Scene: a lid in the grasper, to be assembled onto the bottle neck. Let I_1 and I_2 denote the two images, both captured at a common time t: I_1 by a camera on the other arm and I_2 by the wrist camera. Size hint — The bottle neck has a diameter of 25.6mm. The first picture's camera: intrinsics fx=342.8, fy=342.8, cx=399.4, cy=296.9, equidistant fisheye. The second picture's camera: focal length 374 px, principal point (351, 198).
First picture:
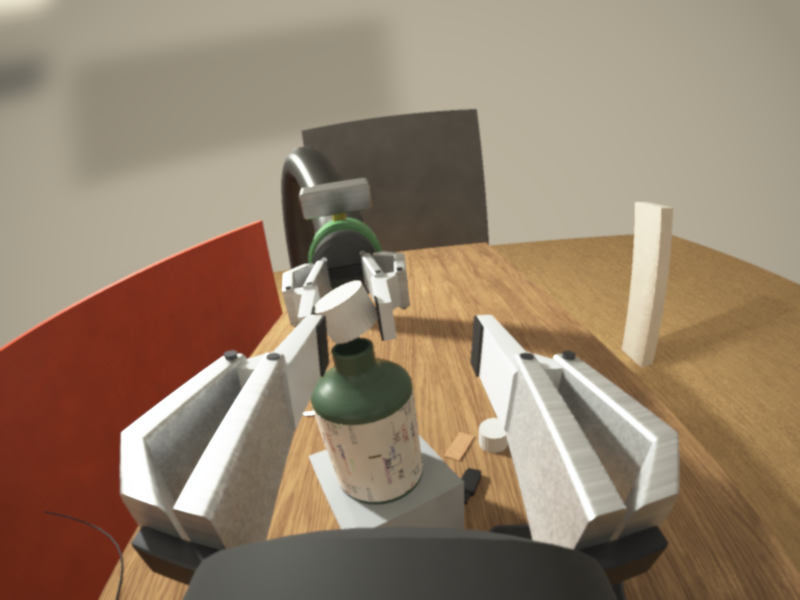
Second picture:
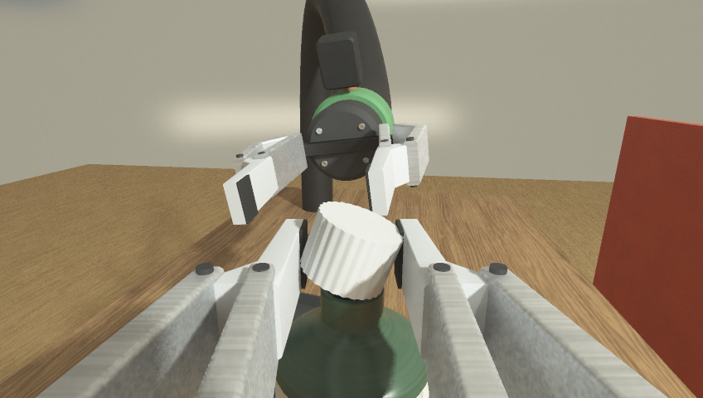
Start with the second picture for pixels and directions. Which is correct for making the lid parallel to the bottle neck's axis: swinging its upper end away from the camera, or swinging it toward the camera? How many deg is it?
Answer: 1 degree away
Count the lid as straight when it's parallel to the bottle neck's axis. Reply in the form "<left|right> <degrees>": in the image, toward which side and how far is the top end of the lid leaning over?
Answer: right 20
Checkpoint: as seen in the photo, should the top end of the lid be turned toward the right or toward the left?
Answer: left
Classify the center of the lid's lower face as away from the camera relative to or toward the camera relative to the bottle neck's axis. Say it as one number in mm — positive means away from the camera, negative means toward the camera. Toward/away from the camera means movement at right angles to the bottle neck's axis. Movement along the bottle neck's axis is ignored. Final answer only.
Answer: -6.6
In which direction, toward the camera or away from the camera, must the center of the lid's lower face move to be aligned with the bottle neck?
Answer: Away
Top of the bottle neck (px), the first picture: (351, 346)
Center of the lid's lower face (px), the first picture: (355, 326)
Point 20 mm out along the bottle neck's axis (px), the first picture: (345, 315)
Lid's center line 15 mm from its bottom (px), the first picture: (342, 306)
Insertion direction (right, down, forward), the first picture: [0.12, 0.93, 0.34]
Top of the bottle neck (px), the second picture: (352, 286)
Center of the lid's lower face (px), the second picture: (341, 272)
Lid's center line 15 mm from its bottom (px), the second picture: (355, 238)
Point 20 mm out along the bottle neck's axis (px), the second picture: (352, 240)
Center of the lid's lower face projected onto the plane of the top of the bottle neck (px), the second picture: (341, 295)
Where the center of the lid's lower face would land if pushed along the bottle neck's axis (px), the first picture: (358, 340)
